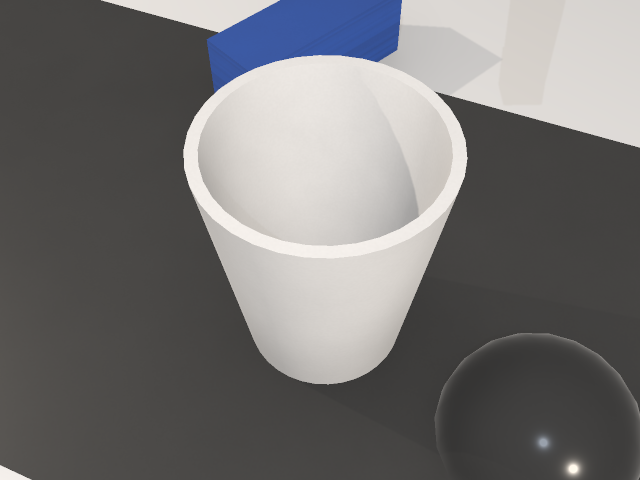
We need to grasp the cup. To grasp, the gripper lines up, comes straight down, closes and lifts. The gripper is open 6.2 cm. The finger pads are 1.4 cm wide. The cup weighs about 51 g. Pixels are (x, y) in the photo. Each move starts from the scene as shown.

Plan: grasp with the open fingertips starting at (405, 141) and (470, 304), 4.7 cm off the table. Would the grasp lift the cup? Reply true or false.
false

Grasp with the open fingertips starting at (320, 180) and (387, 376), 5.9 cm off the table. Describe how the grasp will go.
It's held firmly, and lifts cleanly.

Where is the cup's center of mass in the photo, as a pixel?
(324, 247)
